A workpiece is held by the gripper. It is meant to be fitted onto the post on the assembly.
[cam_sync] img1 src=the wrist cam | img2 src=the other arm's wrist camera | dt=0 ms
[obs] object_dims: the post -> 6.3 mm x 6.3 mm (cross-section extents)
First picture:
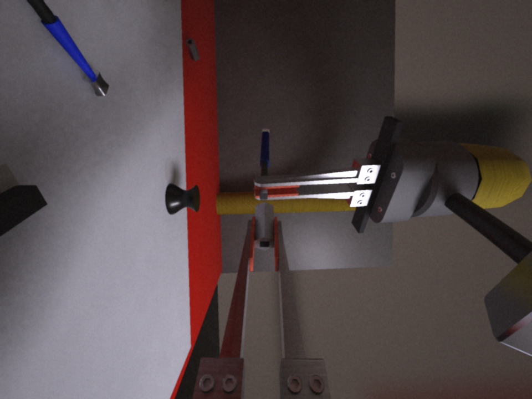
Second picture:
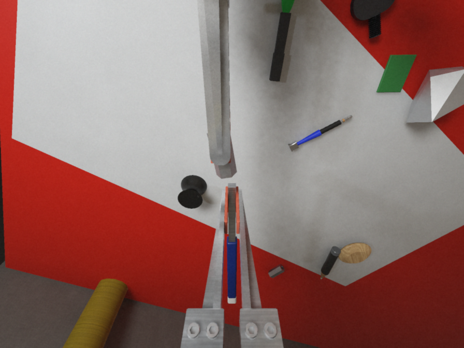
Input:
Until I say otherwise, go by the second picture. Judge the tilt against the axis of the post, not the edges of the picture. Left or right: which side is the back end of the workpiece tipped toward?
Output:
Left

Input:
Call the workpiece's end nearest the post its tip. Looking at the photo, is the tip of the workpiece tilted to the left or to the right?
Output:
To the right.

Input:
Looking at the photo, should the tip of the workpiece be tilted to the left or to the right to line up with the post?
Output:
To the left.

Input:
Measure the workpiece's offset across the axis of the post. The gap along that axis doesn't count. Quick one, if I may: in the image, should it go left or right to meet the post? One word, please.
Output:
right
